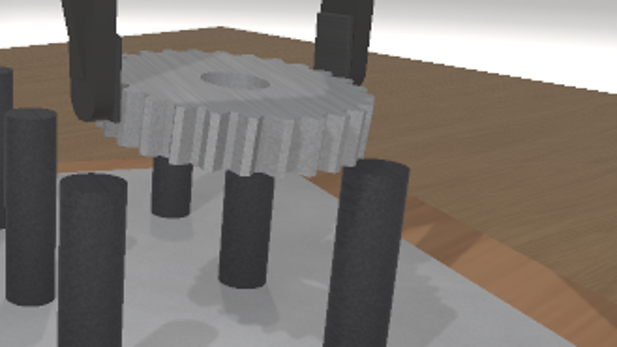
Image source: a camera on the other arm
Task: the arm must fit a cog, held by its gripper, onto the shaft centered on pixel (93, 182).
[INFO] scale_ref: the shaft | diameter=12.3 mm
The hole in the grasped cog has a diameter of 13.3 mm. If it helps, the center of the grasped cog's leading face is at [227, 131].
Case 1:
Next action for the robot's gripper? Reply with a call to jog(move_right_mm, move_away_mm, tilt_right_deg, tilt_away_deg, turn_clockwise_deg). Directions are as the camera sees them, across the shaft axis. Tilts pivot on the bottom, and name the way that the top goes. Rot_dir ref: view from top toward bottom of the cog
jog(-24.4, -21.9, -4, 3, 0)
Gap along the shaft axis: 4.9 mm
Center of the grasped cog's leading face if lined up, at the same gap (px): [94, 156]
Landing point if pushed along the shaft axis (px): [225, 156]
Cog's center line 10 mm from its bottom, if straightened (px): [230, 81]
